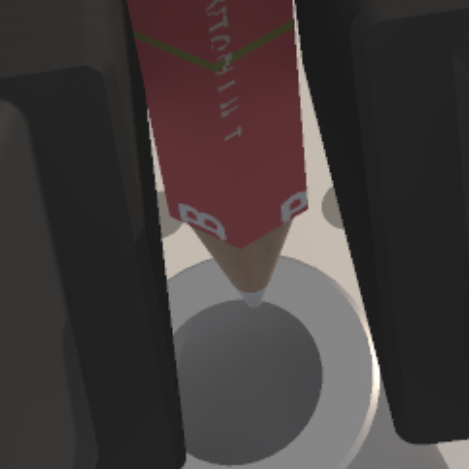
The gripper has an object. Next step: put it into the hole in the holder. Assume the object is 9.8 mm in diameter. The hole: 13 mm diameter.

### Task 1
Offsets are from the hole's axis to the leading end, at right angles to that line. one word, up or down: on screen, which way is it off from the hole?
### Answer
up

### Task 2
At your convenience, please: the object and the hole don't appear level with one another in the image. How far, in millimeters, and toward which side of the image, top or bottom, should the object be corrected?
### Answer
Toward the bottom, 1.4 mm

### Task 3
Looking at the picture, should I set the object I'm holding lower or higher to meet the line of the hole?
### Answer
lower

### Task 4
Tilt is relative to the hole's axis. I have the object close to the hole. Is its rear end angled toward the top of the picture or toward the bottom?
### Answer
Bottom

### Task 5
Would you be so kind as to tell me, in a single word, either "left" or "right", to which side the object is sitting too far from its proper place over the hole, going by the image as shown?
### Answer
right

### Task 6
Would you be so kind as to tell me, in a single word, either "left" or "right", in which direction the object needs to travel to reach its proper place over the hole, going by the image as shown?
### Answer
left

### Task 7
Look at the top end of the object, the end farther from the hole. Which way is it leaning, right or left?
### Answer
Right

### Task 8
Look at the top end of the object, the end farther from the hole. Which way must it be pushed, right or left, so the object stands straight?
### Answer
Left

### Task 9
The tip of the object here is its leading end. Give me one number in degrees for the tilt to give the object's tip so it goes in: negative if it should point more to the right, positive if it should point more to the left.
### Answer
-12°
